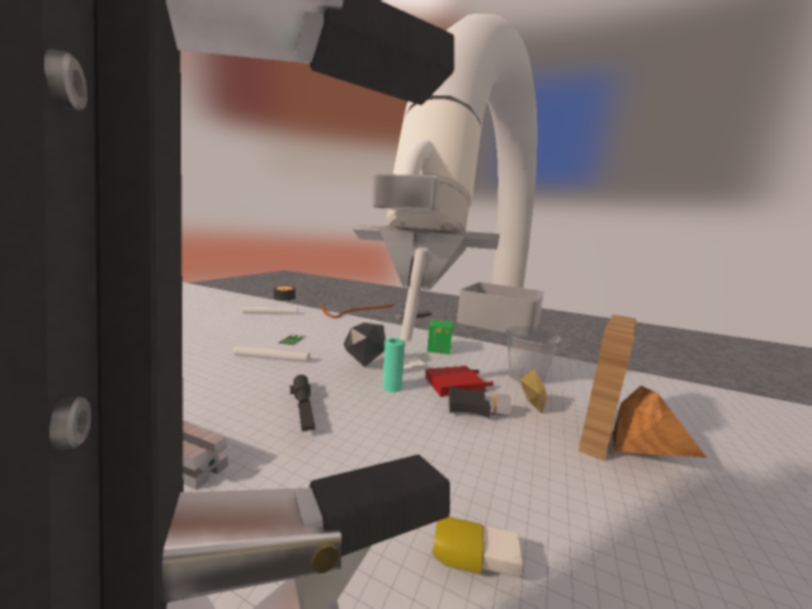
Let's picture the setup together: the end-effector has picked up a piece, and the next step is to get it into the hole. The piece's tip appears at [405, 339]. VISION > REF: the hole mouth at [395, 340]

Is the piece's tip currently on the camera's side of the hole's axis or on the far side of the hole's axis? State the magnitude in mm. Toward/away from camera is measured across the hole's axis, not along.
Hard to tell from this view: somewhere between 12.0 mm to the camera's side and 2.0 mm to the far side. I'd look again from closer, or from another side.

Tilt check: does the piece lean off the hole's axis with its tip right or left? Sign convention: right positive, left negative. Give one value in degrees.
-6

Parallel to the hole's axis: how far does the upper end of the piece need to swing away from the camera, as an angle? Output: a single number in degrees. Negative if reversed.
1
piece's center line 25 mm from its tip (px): [410, 312]
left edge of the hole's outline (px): [388, 340]
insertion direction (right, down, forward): [-0.06, 0.97, 0.24]
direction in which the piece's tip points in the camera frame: [-0.17, 0.95, 0.26]
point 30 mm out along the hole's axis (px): [397, 308]
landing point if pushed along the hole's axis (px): [405, 341]
